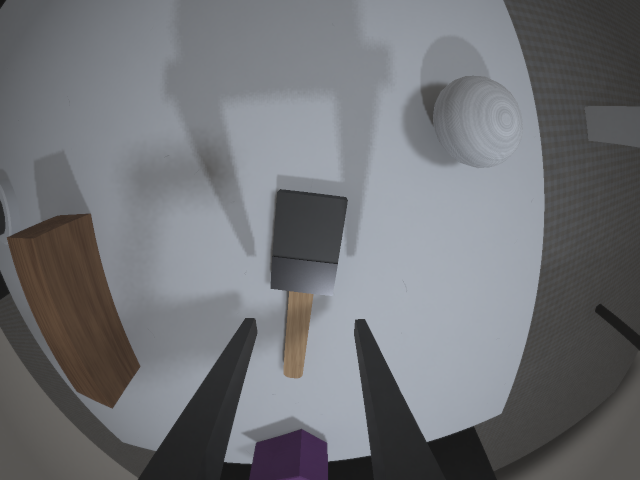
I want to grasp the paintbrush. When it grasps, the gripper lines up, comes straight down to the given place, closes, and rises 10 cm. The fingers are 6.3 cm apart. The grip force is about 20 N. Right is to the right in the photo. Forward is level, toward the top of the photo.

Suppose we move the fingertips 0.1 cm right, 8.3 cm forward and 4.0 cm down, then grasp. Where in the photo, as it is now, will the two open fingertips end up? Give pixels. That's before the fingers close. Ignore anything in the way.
(260, 185) and (355, 184)

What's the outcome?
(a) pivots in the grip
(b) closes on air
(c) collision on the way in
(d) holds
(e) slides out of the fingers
e

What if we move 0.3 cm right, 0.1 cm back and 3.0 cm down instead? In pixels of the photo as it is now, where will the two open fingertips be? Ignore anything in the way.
(268, 301) and (353, 302)

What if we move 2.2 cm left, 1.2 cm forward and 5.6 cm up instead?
(187, 368) and (319, 380)

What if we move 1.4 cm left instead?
(235, 323) and (331, 326)
